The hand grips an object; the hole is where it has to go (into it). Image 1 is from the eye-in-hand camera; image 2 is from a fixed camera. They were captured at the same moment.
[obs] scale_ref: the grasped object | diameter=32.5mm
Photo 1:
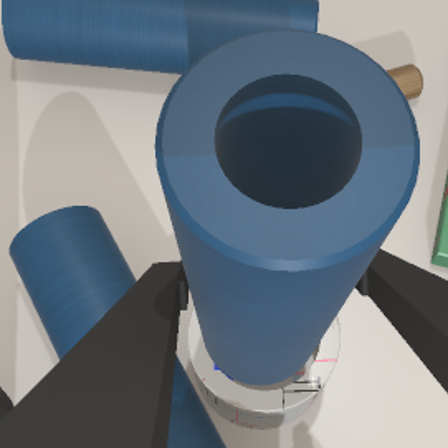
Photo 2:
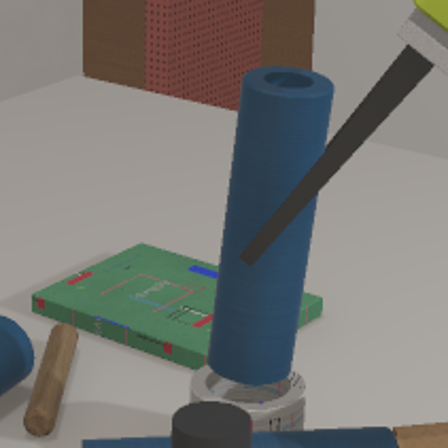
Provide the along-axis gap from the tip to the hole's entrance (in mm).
9.1 mm
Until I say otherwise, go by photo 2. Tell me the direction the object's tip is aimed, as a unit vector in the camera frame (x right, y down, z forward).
[-0.05, 0.88, 0.48]
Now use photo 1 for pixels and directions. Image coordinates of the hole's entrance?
[264, 333]
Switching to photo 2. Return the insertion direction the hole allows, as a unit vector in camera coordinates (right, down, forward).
[0.03, 0.89, 0.45]
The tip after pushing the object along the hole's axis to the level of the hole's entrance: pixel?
[248, 385]
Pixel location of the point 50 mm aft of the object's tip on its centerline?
[265, 247]
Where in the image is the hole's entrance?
[247, 383]
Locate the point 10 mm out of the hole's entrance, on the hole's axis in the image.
[248, 360]
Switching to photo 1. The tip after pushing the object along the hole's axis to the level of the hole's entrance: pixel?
[259, 335]
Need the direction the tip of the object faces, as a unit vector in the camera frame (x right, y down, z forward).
[-0.02, 0.30, 0.95]
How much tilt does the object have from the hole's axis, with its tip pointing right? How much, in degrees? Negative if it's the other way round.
-1
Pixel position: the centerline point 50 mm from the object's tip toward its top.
[267, 280]
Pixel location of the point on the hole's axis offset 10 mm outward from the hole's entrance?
[265, 323]
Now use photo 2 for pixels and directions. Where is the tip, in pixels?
[249, 364]
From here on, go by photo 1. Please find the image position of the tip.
[259, 326]
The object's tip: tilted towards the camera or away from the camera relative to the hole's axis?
away
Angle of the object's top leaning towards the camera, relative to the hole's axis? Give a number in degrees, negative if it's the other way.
+5
